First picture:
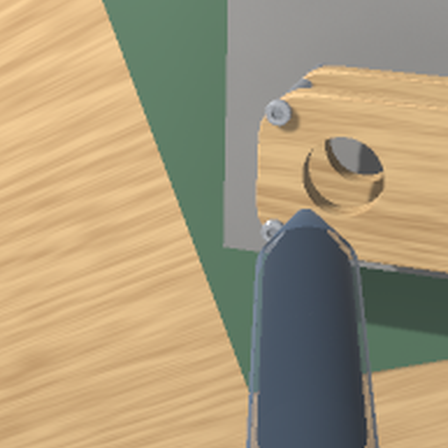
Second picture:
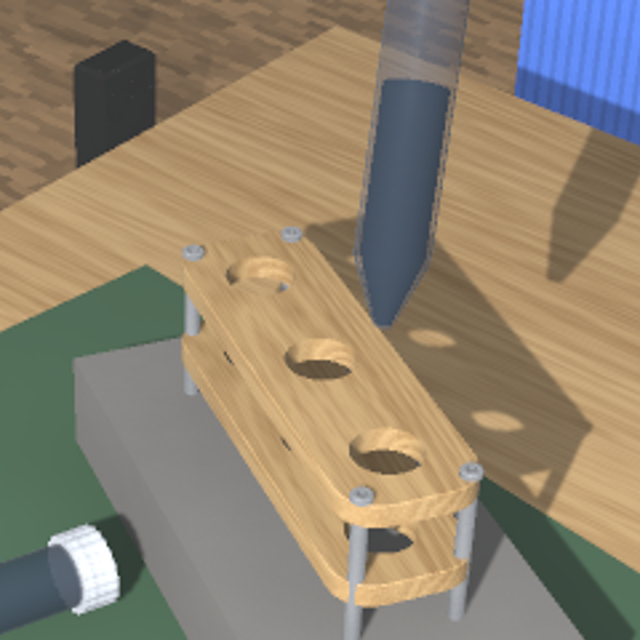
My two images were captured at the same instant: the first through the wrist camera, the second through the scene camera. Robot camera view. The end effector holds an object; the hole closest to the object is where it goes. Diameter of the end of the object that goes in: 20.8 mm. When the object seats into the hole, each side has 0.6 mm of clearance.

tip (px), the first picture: (305, 218)
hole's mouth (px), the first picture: (343, 177)
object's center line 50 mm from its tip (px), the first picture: (310, 378)
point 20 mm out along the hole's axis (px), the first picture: (327, 203)
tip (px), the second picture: (382, 326)
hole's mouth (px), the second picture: (387, 451)
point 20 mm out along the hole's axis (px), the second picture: (392, 392)
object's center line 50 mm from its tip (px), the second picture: (409, 138)
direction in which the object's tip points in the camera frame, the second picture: [-0.11, 0.90, 0.42]
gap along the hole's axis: 42.6 mm
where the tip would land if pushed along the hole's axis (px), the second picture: (372, 454)
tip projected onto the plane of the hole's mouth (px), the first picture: (343, 160)

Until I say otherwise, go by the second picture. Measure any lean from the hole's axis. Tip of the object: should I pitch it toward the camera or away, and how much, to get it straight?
Away, 18°

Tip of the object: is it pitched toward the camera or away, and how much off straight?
Toward, 18°

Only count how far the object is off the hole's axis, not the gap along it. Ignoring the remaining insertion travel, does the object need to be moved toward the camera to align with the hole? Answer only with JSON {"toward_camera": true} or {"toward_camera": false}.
{"toward_camera": false}

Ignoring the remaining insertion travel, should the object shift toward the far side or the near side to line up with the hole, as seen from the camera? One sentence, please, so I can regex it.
It should shift toward the far side.

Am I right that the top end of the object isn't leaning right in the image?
No

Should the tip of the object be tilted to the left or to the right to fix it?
The tip should be tilted to the right.

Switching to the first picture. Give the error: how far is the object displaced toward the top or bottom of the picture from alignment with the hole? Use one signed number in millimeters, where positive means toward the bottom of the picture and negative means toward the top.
-4.6 mm

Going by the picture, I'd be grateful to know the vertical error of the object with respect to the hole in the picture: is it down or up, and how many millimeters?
Up, 4.6 mm

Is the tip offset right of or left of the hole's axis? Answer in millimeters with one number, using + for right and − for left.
+0.1
